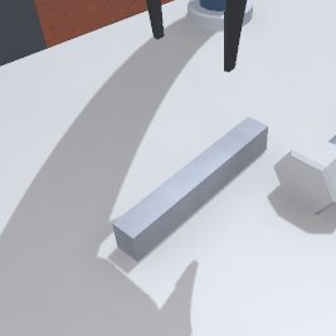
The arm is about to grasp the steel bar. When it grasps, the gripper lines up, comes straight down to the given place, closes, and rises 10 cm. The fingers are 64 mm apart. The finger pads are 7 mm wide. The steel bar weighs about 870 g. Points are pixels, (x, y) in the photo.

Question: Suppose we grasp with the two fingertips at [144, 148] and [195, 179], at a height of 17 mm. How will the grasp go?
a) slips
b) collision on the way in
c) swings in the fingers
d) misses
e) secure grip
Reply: b
